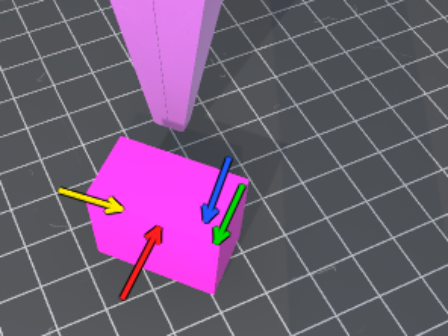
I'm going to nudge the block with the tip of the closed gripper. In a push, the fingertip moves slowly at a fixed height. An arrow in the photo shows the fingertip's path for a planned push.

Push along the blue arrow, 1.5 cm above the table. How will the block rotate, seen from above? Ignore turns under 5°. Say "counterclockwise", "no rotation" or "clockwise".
clockwise
